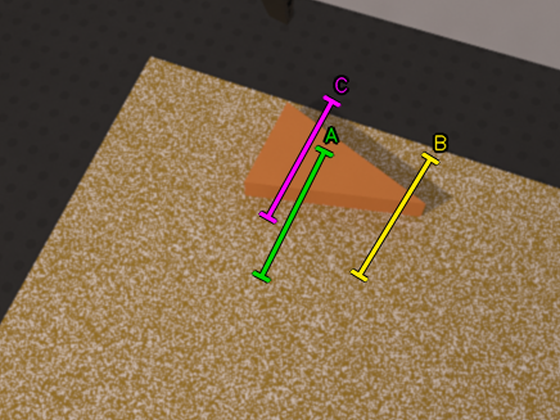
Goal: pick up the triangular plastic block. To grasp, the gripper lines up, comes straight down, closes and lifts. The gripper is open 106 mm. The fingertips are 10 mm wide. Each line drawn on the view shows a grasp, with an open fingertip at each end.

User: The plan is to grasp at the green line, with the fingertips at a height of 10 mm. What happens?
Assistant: A finger hits the triangular plastic block on the way in.
